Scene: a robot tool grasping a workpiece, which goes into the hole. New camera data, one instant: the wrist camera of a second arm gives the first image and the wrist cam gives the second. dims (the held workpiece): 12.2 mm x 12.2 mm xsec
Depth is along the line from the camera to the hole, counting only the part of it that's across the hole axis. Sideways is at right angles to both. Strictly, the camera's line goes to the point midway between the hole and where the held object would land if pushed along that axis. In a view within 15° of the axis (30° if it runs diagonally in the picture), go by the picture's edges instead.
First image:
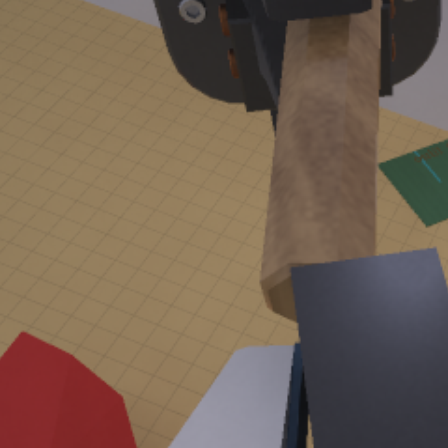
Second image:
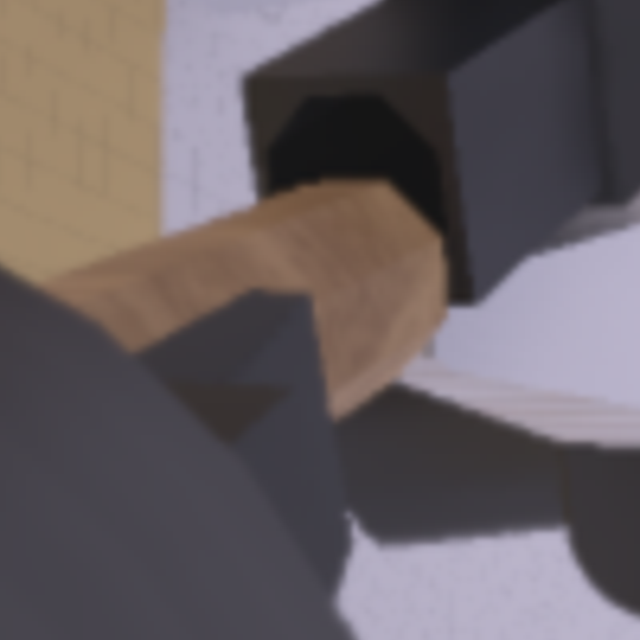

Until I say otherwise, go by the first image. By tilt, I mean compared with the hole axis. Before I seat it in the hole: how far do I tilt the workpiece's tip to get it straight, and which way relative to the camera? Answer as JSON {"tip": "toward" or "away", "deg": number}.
{"tip": "toward", "deg": 7.3}
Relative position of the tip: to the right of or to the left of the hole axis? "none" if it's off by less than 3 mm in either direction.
Left
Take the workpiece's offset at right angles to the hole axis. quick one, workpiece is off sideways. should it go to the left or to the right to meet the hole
to the right
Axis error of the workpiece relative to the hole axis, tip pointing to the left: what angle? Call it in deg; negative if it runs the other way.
10.7
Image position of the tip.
[318, 301]
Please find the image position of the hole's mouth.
[367, 305]
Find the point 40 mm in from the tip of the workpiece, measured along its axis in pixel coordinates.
[334, 51]
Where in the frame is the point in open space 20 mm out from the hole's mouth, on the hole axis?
[343, 184]
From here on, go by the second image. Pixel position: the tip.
[358, 278]
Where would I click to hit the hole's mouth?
[355, 191]
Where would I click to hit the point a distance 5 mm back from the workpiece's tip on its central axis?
[332, 291]
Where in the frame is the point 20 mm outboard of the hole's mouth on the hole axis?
[206, 300]
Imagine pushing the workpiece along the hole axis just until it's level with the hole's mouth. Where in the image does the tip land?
[367, 271]
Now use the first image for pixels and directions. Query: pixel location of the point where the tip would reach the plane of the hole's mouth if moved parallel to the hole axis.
[319, 311]
